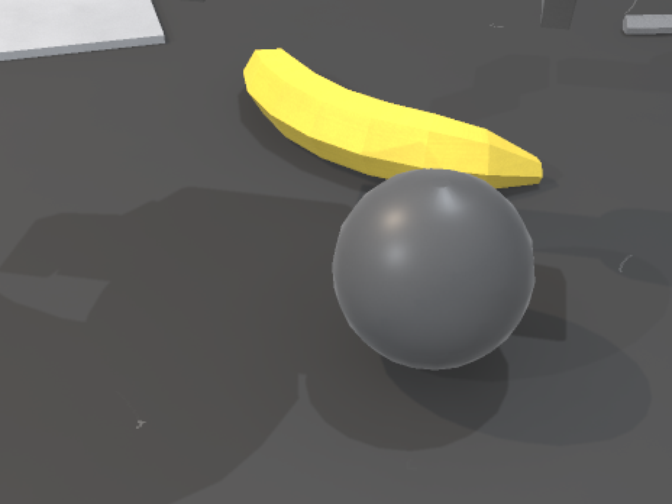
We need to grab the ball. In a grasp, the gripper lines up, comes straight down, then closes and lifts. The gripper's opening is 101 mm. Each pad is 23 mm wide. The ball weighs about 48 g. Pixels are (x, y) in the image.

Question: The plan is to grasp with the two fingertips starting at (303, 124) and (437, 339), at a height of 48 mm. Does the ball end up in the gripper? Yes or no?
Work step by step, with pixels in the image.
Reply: Way in: clear.
The fingers overlap it by 4 mm from their tips.
They meet a corner or a slope.
That's too steep for friction to hold.
Answer: No
